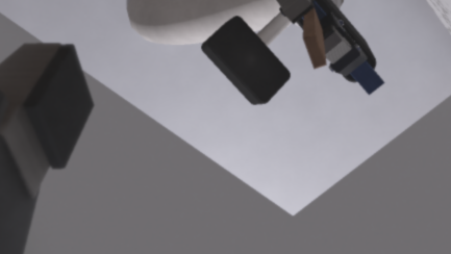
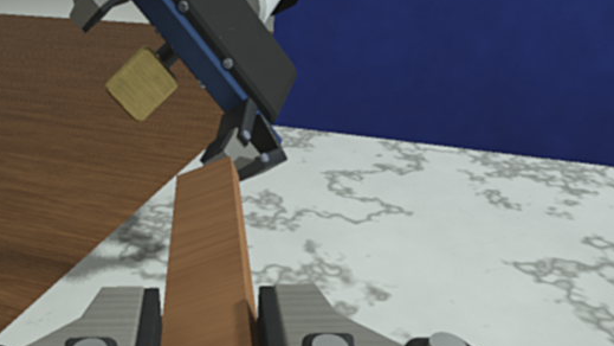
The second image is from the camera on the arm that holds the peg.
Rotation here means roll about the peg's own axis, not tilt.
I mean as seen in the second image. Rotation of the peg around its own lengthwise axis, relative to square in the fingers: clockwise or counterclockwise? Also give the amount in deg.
Counterclockwise, 21°

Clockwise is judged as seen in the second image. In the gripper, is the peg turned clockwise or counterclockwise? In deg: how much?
Counterclockwise, 21°

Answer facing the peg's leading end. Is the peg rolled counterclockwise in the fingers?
No
